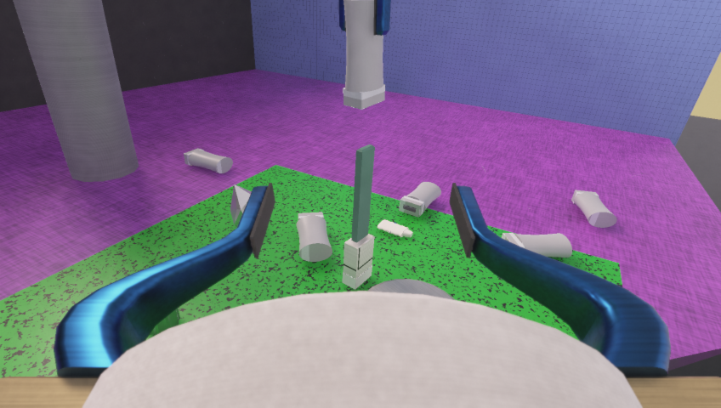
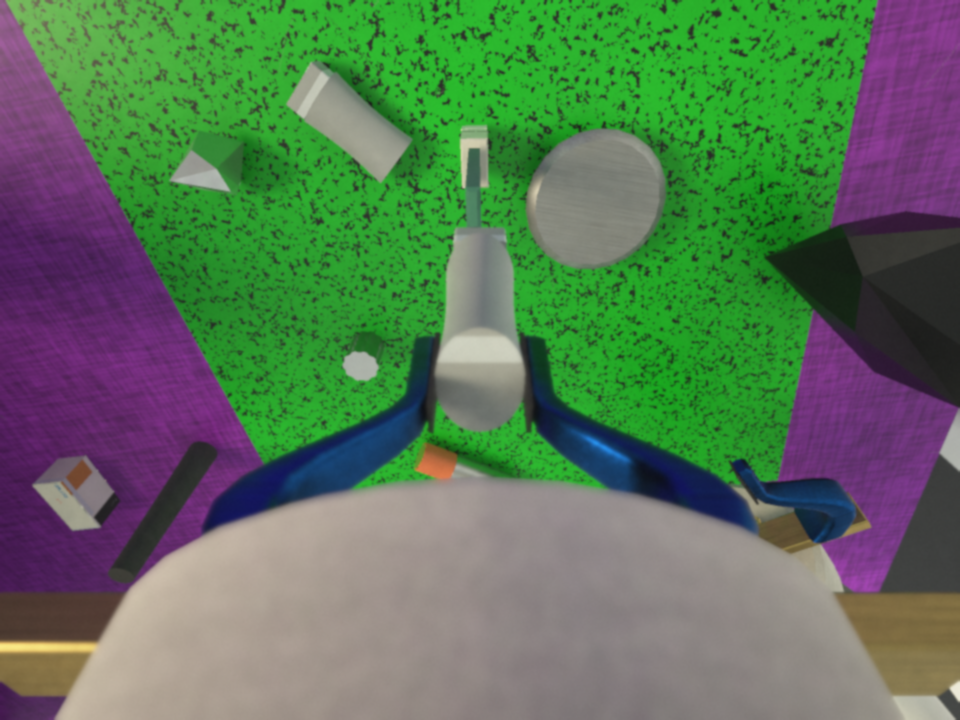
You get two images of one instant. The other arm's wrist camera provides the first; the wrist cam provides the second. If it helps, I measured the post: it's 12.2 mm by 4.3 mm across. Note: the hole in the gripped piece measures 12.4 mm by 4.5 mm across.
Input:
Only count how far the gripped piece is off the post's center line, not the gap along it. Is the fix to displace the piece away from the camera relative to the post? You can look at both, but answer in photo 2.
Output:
No
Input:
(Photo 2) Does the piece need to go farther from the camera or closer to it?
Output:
Closer to the camera, by 6.3 mm.
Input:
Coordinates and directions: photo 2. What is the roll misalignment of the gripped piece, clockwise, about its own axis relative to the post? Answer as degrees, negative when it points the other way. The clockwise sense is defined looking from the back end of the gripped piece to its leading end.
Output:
+1
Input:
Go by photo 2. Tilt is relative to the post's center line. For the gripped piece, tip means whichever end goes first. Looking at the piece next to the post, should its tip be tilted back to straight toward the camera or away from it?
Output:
Its tip should be tilted back away from the camera.
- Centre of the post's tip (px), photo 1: [365, 147]
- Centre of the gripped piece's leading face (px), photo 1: [364, 102]
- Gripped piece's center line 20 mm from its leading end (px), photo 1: [364, 61]
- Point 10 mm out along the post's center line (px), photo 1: [366, 129]
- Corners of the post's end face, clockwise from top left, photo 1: [358, 148], [369, 144], [372, 145], [362, 149]
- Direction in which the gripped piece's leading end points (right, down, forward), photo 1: [-0.01, 0.85, 0.53]
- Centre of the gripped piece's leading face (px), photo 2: [480, 264]
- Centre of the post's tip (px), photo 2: [473, 209]
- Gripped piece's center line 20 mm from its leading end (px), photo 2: [480, 305]
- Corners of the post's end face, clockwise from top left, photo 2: [469, 191], [476, 191], [477, 226], [470, 226]
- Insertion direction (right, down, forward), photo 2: [0.00, -0.54, 0.84]
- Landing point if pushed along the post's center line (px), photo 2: [479, 231]
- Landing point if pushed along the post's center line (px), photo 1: [361, 150]
